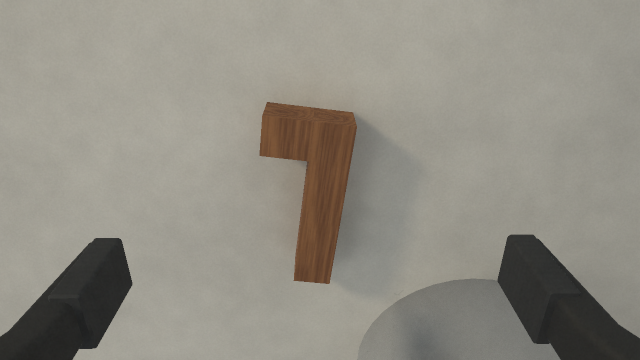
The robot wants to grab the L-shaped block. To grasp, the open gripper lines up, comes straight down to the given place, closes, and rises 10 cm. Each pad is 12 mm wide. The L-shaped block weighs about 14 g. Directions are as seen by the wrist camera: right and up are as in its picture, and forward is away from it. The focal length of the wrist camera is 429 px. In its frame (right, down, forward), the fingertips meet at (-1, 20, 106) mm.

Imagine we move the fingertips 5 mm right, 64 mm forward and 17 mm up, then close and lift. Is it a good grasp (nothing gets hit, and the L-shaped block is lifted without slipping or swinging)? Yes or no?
Yes

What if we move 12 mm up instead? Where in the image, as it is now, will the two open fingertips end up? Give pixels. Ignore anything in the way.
(128, 213) and (501, 211)

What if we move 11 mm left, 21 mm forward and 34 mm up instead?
(124, 132) and (435, 131)

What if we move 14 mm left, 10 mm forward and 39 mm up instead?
(91, 107) and (433, 106)
